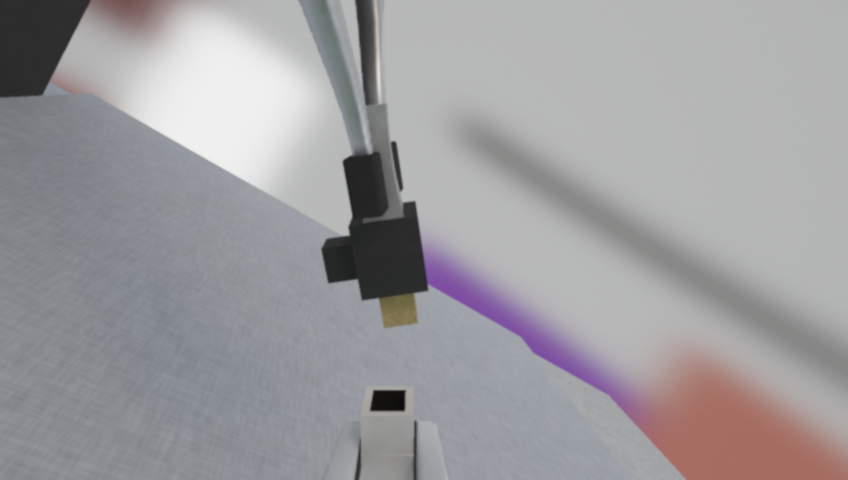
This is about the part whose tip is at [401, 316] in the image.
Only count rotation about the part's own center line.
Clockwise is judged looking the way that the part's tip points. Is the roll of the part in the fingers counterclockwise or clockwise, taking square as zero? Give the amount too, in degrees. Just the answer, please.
counterclockwise, 9 degrees

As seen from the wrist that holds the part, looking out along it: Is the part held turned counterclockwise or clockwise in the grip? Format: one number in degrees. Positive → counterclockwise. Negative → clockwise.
9

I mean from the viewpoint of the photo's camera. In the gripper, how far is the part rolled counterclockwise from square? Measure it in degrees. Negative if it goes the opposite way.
9
